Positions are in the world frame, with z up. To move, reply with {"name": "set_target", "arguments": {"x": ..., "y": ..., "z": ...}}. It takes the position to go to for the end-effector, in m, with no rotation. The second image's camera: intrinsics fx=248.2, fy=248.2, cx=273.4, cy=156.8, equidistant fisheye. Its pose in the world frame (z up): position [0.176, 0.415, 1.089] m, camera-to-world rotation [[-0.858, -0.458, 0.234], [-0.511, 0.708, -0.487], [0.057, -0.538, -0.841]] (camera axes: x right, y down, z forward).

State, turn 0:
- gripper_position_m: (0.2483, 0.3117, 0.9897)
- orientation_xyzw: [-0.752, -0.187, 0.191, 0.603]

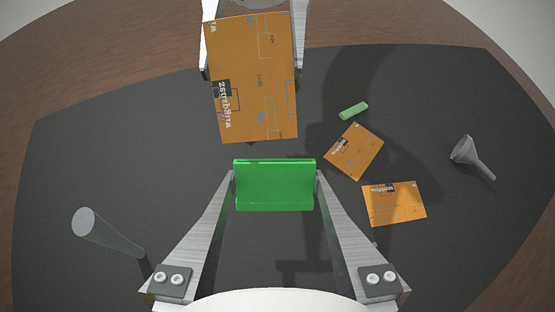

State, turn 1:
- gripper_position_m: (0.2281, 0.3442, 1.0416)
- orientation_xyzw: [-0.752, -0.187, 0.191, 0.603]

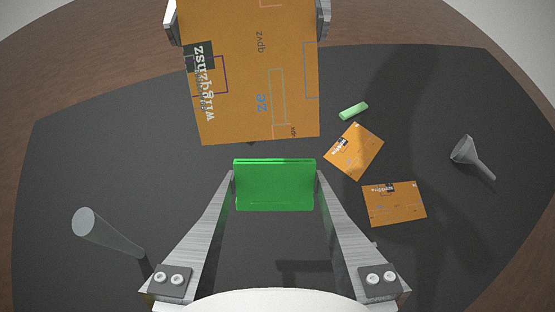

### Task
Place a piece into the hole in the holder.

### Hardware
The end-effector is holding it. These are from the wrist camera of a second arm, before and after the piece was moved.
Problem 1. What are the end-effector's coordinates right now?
(0.2281, 0.3442, 1.0416)
